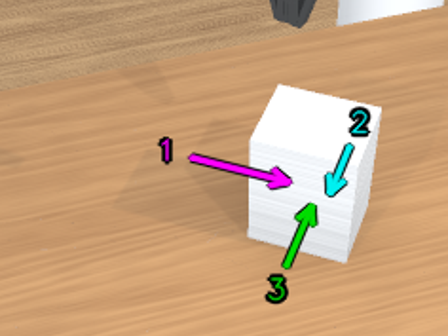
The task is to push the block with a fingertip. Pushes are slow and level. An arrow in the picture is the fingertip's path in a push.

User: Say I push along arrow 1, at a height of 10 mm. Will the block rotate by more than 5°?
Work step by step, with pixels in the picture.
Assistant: The push goes from [192, 157] to [287, 181].
In the picture, it goes mostly right.
The center of mass is at [312, 174]. Projected to the push's height, it's at [309, 208].
The push's line passes above the center of mass.
Pushing right, above the center of mass, turns it clockwise.
Answer: Yes.
